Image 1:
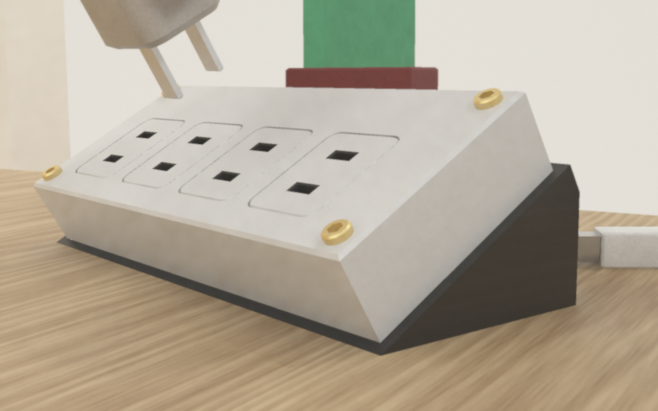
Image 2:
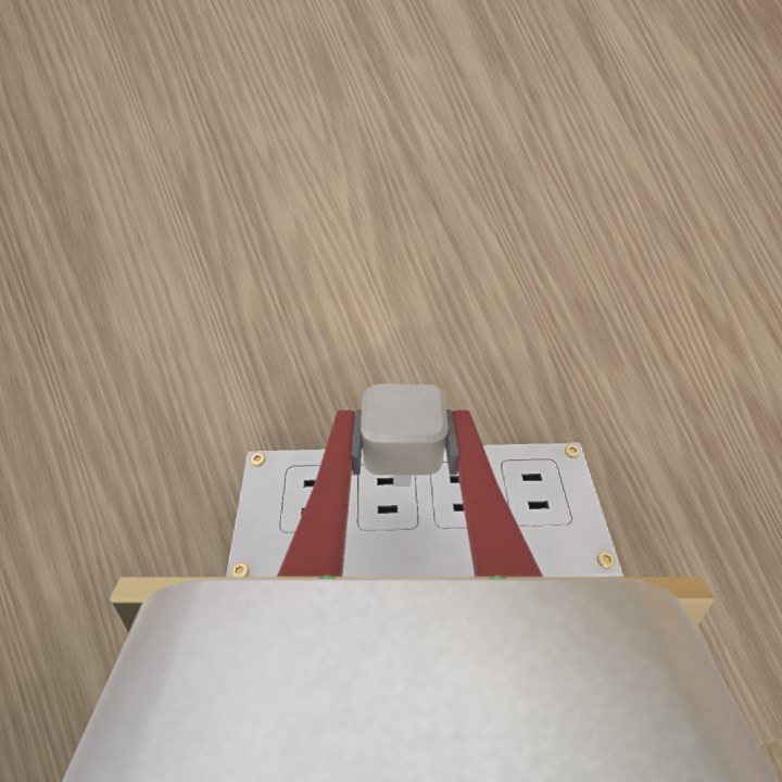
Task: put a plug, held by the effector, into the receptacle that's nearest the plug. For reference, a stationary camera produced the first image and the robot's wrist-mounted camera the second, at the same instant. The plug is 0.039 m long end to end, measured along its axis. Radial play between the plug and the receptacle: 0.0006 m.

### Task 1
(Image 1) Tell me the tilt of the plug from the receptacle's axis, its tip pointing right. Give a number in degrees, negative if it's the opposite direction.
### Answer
0.0

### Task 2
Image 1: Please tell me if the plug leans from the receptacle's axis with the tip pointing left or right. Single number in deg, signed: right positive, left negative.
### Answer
0.0

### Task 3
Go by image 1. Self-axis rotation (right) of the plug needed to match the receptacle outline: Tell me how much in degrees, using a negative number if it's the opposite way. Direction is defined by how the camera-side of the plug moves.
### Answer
1.8

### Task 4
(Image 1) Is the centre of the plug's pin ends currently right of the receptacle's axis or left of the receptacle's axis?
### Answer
Left

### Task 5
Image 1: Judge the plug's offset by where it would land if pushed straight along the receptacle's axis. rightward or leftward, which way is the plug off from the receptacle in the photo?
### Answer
leftward

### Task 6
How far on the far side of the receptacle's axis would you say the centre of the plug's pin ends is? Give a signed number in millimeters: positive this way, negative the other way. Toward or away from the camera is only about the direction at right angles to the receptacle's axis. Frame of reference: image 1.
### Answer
5.3

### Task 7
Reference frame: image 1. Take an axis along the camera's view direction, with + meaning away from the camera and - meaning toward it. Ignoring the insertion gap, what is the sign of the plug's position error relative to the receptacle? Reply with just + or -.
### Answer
+
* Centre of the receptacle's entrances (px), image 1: [245, 161]
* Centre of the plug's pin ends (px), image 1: [195, 84]
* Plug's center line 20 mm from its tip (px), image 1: [155, 8]
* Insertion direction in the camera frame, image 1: [0.40, 0.81, 0.43]
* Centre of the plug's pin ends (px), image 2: [401, 470]
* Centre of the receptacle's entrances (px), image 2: [387, 495]
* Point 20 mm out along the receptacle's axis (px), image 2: [386, 470]
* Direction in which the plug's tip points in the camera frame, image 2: [0.00, 0.62, 0.78]
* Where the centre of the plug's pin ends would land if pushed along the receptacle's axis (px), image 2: [400, 496]
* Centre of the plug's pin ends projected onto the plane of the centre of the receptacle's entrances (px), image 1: [234, 158]

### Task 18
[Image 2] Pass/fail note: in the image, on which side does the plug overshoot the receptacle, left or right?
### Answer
Right

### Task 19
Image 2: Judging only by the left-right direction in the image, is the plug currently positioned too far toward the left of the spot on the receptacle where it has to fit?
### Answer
No
